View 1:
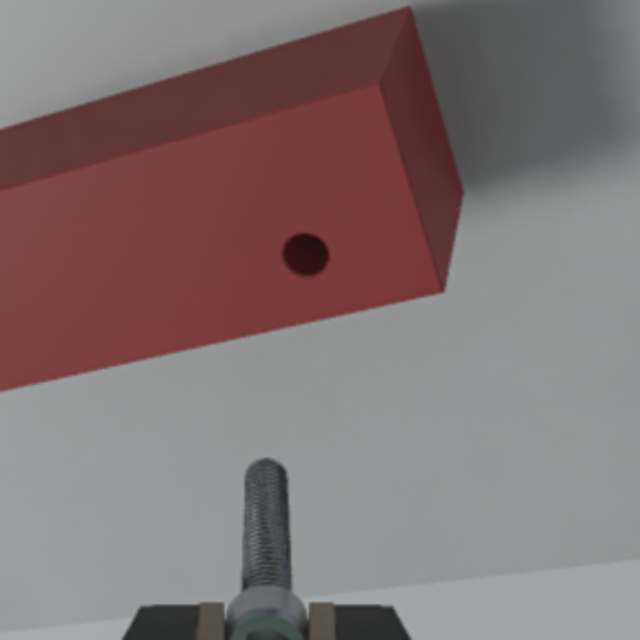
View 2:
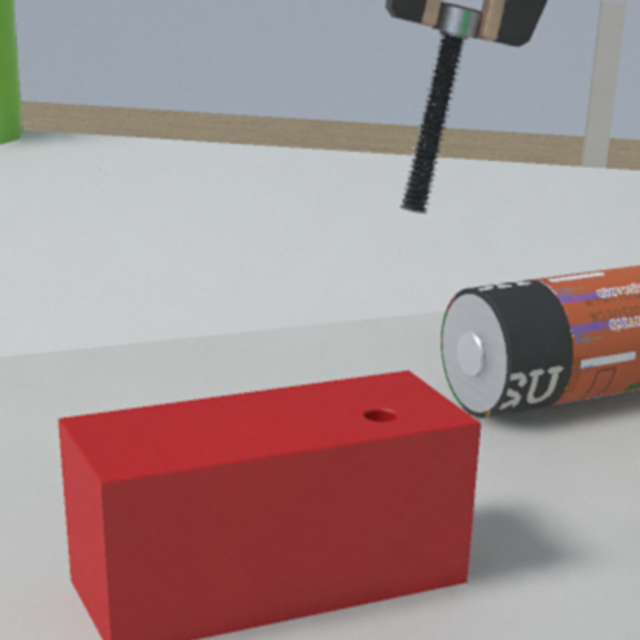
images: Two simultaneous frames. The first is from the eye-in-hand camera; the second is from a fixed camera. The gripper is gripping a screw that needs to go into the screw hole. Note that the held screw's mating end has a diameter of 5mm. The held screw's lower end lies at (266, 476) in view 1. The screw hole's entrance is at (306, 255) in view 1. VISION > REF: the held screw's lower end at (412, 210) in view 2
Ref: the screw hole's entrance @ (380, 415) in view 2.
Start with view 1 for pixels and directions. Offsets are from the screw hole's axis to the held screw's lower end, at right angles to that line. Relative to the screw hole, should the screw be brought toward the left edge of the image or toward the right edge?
It should be brought toward the left edge.
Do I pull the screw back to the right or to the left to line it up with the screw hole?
left
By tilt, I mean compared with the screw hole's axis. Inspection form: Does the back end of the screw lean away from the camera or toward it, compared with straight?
The back end leans 10° toward the camera.
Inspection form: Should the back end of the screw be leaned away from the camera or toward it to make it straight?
The back end should be leaned 10° away from the camera.
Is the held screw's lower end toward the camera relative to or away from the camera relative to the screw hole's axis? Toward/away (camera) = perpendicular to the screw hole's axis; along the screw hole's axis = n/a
Away
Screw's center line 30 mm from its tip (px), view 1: (266, 630)
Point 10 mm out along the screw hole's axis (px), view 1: (292, 288)
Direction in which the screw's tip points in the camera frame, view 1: [0.00, -0.45, 0.89]
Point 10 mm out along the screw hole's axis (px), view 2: (383, 364)
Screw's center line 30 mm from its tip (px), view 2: (456, 22)
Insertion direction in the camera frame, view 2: [-0.03, 0.87, 0.48]
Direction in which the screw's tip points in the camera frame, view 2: [-0.21, 0.91, 0.36]
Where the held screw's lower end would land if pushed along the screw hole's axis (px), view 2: (400, 432)
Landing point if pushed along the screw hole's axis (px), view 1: (324, 311)
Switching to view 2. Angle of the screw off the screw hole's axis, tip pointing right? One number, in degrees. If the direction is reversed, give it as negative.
-10
